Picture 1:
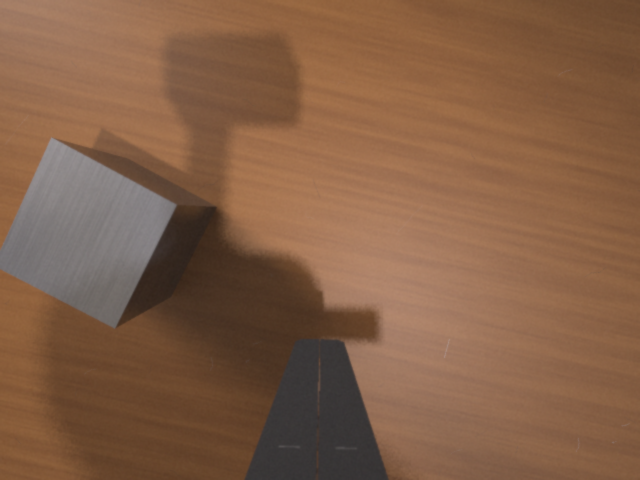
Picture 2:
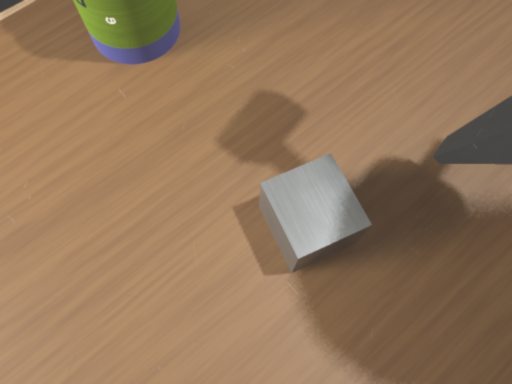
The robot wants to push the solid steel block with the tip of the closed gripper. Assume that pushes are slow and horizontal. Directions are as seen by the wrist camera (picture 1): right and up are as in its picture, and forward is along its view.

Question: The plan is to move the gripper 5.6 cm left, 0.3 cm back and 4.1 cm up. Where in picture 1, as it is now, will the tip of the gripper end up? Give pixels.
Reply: (137, 212)

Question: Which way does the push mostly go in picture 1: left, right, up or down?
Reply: left

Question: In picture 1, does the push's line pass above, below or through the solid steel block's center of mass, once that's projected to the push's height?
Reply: Above it

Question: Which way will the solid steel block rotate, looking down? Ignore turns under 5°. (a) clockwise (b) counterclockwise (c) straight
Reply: b

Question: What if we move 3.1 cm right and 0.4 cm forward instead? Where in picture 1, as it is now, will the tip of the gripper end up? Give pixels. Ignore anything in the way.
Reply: (416, 340)

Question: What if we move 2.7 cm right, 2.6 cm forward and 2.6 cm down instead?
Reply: (387, 386)
